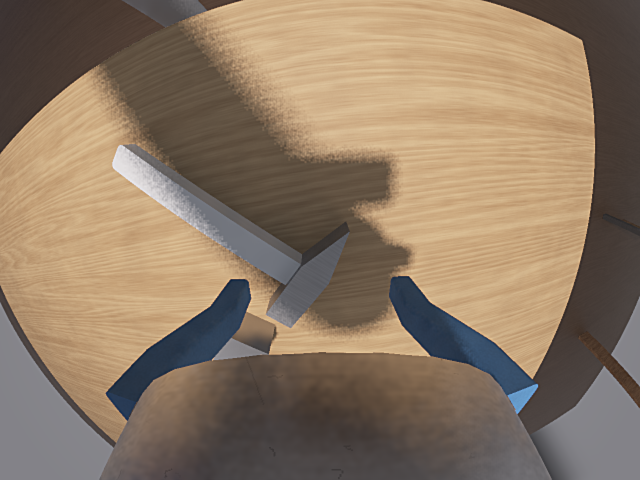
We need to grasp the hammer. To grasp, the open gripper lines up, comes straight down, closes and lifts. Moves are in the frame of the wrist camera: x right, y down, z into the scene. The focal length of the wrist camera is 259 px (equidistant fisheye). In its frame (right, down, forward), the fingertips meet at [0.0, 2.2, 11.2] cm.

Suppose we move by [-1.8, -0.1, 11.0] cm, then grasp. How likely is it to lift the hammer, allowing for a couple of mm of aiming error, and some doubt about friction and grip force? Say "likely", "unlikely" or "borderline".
unlikely
